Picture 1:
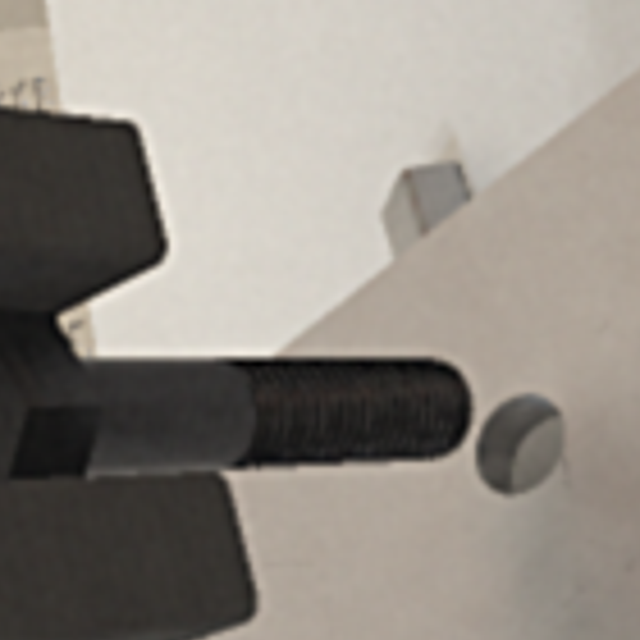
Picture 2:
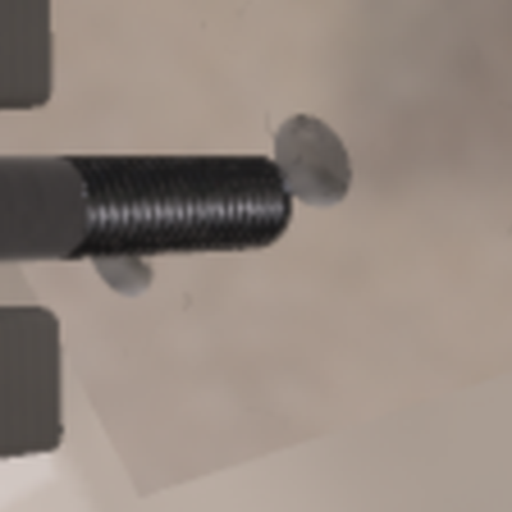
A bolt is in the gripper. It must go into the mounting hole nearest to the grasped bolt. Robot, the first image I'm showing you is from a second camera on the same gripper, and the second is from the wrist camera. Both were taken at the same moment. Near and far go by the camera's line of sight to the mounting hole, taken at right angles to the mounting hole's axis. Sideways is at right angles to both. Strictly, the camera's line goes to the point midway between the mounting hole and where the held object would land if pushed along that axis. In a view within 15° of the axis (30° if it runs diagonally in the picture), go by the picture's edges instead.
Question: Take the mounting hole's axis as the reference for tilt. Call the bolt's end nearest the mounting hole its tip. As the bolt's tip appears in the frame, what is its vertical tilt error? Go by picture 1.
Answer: Tip tilted up
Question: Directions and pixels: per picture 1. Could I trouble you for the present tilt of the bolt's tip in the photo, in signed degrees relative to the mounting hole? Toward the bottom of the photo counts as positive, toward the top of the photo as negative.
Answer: -18°
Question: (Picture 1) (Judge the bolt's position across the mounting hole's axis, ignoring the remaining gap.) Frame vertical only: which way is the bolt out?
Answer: Toward the bottom
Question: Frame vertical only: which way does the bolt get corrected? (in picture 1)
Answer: Toward the top
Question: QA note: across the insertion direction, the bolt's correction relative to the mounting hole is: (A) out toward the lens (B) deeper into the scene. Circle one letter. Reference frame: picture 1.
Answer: A
